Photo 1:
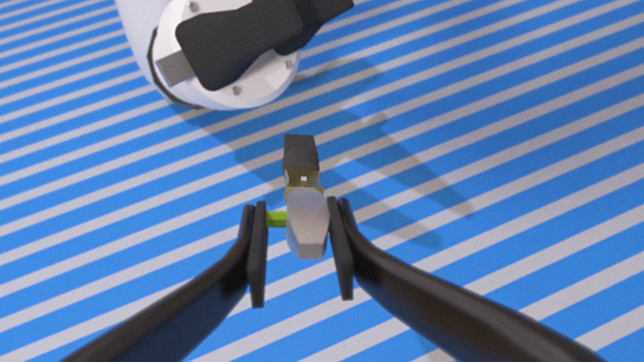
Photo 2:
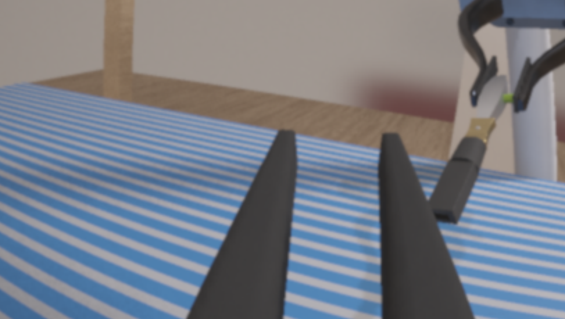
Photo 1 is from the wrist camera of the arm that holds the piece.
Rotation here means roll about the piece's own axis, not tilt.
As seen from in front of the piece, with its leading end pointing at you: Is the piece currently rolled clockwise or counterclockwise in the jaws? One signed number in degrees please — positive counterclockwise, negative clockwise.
6
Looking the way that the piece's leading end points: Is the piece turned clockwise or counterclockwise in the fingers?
Clockwise
